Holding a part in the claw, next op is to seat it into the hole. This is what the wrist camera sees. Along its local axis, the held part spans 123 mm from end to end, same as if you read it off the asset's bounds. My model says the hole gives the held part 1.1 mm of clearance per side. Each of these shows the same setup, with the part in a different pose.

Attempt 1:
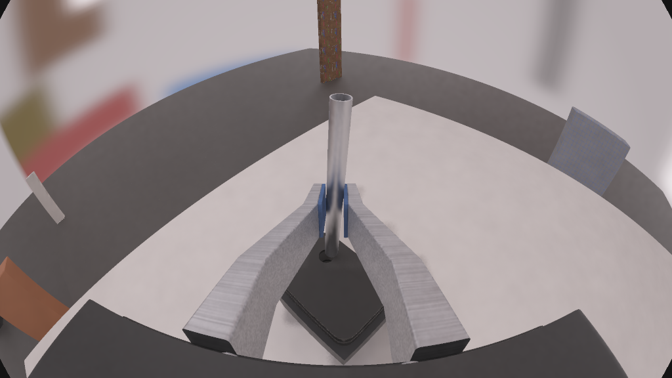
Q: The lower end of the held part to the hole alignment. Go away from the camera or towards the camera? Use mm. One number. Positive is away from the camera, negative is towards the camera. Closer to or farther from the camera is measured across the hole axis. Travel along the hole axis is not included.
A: -1.9
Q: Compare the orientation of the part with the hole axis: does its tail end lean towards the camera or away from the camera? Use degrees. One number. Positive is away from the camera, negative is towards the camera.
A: -1
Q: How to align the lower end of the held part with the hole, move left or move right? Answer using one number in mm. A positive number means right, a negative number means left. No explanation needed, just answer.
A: -4.3
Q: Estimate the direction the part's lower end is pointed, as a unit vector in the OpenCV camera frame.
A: [-0.05, 0.73, 0.68]
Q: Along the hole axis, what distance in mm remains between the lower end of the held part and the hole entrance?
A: 2.6 mm

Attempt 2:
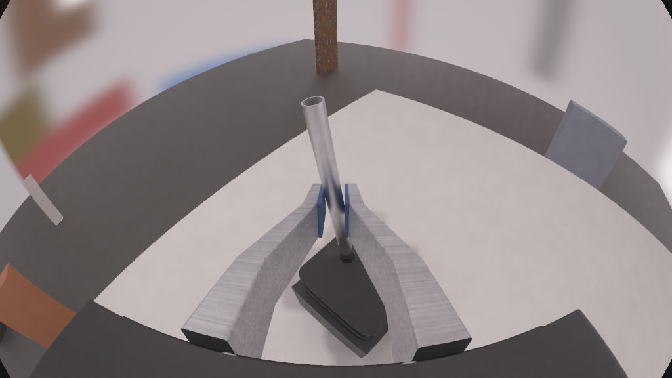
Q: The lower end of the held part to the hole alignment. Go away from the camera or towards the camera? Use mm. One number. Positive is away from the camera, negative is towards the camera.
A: -1.1
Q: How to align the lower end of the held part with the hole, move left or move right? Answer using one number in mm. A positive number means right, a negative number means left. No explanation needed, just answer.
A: 1.2
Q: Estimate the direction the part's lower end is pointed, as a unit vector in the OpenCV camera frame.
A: [0.15, 0.70, 0.70]
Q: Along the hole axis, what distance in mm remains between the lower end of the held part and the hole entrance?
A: 10.0 mm

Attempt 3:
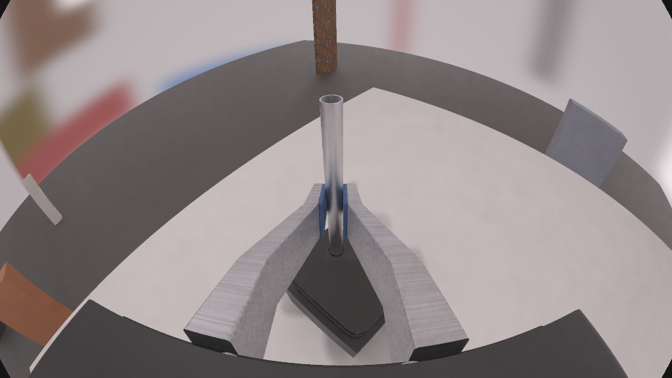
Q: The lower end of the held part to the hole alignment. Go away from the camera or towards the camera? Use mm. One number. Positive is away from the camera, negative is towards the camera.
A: 0.1
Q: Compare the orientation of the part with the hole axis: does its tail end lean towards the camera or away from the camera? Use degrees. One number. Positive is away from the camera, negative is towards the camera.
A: 0
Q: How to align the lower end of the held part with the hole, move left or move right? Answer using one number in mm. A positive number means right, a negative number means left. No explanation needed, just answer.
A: 0.0
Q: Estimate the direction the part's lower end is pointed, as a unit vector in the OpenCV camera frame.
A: [0.02, 0.71, 0.71]
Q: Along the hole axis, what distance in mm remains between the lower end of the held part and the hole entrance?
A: 0.2 mm

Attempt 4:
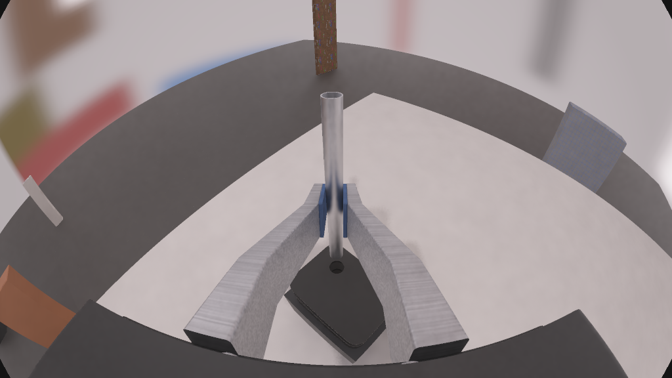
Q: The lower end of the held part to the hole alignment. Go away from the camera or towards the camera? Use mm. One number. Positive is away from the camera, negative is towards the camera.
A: -2.2
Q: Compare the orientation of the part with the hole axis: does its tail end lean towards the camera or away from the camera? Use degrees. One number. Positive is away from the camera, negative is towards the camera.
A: 4
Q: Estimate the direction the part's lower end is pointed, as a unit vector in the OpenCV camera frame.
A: [0.02, 0.76, 0.65]
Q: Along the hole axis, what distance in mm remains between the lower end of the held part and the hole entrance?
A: 19.3 mm
